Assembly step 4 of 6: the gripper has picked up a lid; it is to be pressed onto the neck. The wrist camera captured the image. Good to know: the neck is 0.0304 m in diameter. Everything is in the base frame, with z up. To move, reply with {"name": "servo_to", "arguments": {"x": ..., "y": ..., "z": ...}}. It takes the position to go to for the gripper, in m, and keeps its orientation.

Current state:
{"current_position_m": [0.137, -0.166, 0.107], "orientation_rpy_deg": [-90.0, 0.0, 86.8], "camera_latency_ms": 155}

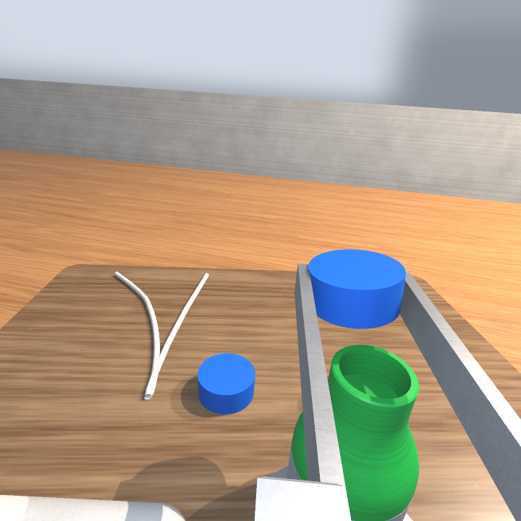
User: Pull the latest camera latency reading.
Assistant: 155 ms

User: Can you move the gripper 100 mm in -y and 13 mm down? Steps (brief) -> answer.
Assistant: Now at [0.137, -0.166, 0.107]
Move by [0.000, -0.100, -0.013]
x: 0.137 + 0.000 = 0.137
y: -0.166 - 0.100 = -0.266
z: 0.107 - 0.013 = 0.094
Answer: {"name": "servo_to", "arguments": {"x": 0.137, "y": -0.266, "z": 0.094}}

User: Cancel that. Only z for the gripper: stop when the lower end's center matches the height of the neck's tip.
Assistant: {"name": "servo_to", "arguments": {"x": 0.137, "y": -0.166, "z": 0.094}}
